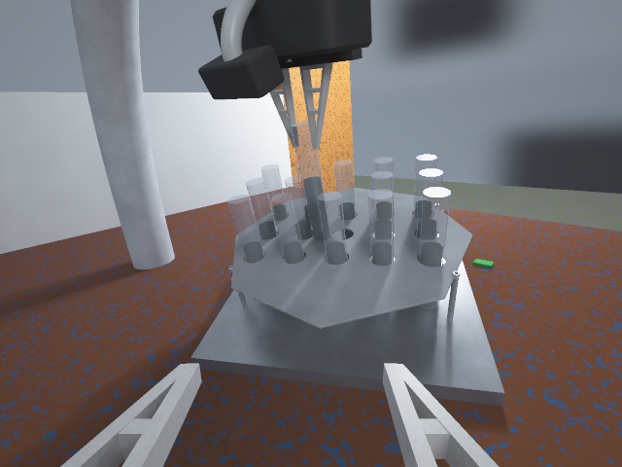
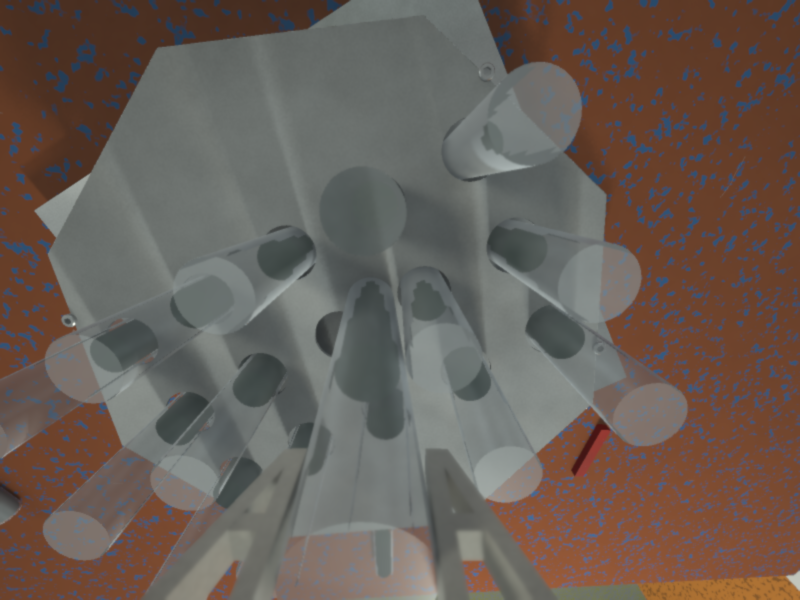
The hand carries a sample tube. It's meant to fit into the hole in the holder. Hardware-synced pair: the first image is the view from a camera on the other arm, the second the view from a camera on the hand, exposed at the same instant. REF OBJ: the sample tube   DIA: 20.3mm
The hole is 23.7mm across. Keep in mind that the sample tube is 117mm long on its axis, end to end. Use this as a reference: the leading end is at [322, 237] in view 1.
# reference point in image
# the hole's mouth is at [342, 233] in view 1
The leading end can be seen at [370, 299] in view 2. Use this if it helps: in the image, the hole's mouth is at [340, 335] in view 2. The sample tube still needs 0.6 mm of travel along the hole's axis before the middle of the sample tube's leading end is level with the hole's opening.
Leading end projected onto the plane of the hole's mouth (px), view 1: [322, 238]

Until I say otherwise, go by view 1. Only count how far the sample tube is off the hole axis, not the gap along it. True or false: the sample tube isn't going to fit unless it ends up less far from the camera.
False

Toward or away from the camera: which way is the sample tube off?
Toward the camera
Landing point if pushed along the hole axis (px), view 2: [370, 298]

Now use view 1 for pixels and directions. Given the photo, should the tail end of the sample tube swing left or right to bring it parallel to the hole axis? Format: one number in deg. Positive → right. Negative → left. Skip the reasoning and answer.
2

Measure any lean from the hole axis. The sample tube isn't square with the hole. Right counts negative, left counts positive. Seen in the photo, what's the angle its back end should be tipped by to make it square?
-2°
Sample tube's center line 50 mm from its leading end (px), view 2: [368, 348]
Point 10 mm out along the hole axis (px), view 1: [341, 225]
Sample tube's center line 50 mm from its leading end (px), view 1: [314, 194]

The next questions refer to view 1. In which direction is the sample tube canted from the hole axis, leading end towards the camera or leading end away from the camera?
Towards
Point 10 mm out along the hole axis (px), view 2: [337, 344]
